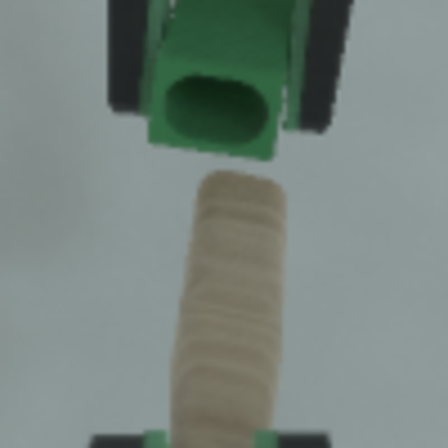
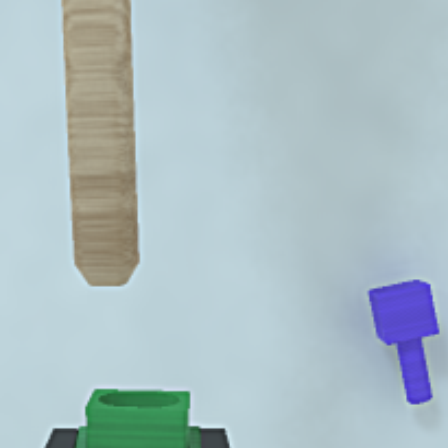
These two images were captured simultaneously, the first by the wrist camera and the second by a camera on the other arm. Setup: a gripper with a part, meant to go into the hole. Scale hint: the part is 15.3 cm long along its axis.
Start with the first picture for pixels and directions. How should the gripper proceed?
Swing the part's back end 6° further from the camera, pivoting on its leading end. Roll it 4° anticlockwise, as seen from its back end. Shift the part 6.1 mm to the left. Then guide it straight in.
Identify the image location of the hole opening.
(215, 110)
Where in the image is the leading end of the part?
(243, 188)
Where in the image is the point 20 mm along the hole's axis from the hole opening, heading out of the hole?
(201, 169)
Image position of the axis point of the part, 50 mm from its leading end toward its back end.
(228, 343)
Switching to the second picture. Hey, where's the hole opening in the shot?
(139, 399)
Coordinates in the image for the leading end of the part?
(107, 283)
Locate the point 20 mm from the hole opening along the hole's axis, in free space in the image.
(139, 295)
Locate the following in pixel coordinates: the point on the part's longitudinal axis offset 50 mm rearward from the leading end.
(96, 12)
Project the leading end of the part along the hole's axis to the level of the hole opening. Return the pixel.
(108, 397)
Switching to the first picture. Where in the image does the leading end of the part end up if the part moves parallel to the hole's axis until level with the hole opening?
(255, 122)
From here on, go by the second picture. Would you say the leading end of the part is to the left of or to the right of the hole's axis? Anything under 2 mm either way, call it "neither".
left
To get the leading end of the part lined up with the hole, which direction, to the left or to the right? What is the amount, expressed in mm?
right, 5.9 mm
